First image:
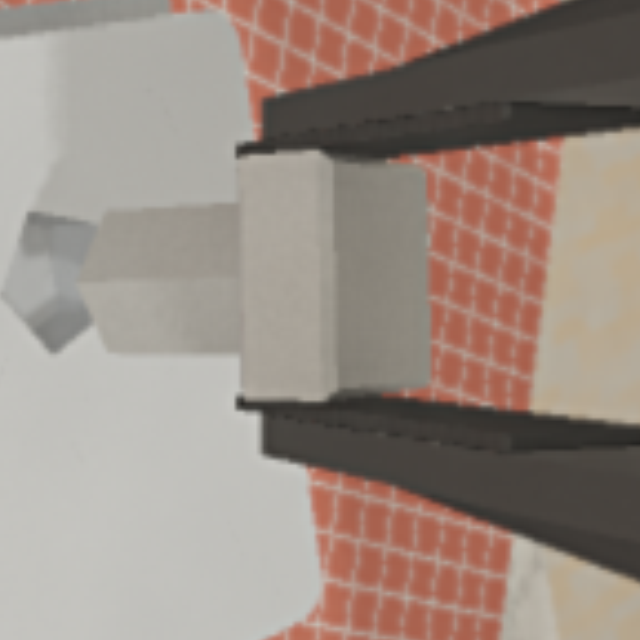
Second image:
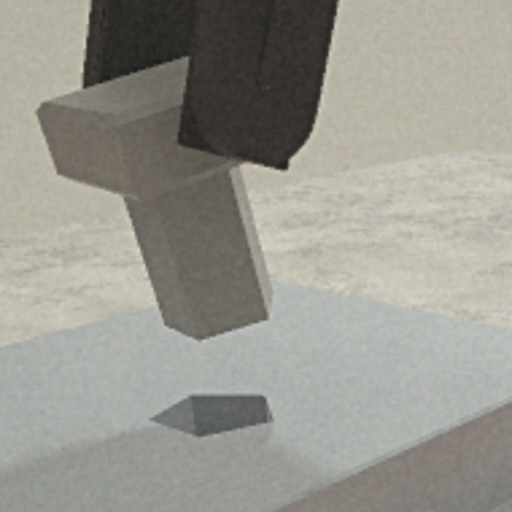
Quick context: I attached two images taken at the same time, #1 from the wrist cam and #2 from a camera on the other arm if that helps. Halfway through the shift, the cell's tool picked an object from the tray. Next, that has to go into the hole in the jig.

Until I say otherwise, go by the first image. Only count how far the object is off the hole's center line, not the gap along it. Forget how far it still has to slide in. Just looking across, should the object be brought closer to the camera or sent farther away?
farther away

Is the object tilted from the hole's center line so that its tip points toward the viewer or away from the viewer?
Toward

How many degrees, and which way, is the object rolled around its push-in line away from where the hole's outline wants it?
12° clockwise.

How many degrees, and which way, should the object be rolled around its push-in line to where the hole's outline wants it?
12° counterclockwise.

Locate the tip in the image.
(119, 282)

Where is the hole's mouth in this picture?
(58, 279)

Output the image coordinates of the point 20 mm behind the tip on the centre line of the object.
(287, 278)

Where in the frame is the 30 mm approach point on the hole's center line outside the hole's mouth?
(258, 273)

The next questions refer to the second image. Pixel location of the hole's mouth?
(215, 413)

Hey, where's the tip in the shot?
(223, 314)

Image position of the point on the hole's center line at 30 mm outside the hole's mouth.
(192, 189)

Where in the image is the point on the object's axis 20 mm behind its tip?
(180, 166)

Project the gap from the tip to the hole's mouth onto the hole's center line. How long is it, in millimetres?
13.2 mm

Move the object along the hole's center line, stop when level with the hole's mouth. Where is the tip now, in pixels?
(232, 407)

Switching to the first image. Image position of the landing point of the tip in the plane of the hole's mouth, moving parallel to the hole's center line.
(39, 284)
